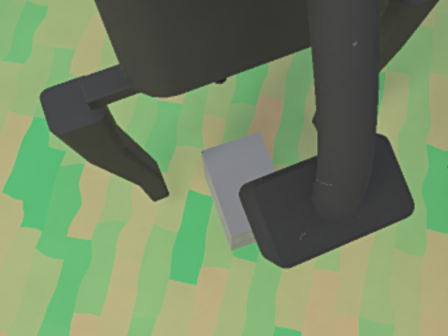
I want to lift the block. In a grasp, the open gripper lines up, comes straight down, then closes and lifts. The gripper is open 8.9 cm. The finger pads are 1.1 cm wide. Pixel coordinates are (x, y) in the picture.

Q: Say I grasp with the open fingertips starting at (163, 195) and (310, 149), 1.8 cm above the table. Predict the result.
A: It's held firmly, and lifts cleanly.
